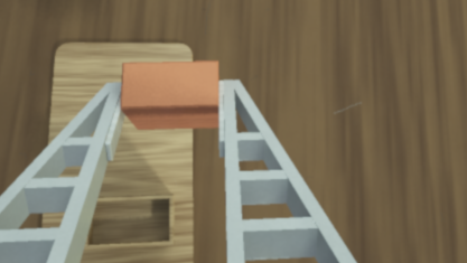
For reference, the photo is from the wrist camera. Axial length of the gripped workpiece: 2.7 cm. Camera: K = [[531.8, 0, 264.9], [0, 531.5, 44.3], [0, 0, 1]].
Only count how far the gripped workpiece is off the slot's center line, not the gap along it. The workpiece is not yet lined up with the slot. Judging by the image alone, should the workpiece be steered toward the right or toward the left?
Toward the left

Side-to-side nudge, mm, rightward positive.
-13 mm

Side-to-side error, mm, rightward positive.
13 mm

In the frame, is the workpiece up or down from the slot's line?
It's up from the line in the frame.

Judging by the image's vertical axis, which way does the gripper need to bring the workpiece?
Down

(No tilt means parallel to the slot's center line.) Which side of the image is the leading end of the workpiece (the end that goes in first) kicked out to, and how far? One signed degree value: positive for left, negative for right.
-5°

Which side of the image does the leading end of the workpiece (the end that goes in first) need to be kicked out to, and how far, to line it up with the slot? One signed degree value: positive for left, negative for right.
5°

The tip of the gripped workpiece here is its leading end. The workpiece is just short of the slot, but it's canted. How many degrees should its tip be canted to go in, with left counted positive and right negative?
+5°

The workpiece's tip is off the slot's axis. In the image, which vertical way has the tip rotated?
Down

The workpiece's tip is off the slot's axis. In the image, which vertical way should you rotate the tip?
Up
